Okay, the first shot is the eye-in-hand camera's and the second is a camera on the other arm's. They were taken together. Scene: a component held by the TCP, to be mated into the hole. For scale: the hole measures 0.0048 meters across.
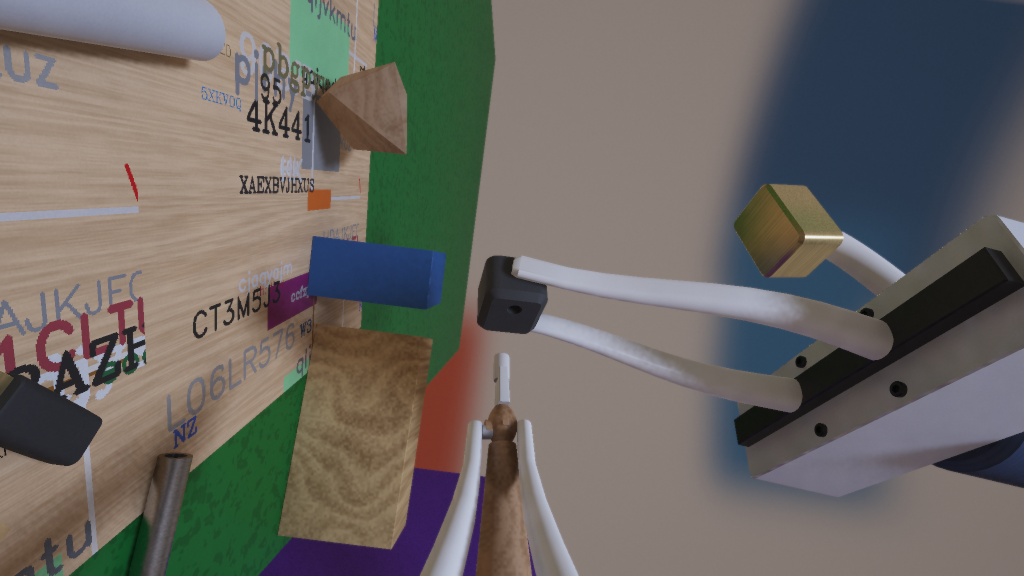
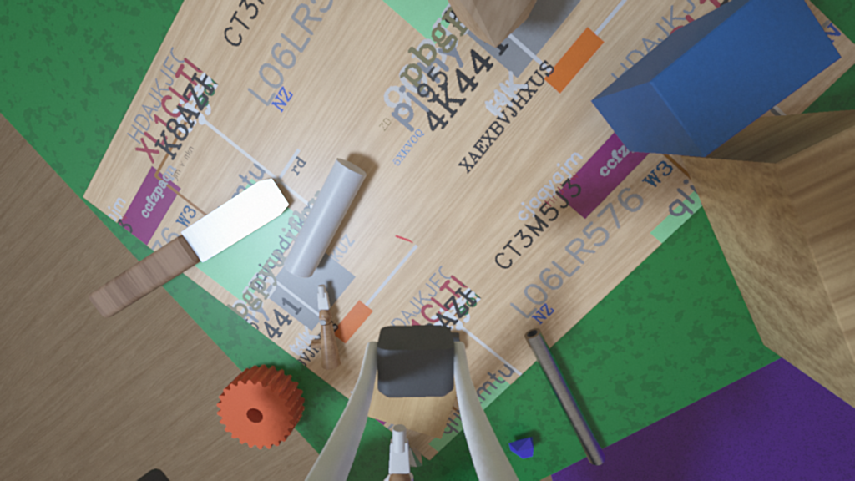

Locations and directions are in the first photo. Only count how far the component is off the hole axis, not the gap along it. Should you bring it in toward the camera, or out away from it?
Out away from it

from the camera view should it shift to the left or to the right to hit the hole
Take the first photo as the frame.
to the right

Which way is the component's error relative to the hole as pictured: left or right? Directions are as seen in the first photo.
Left

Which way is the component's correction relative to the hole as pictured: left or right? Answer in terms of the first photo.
Right
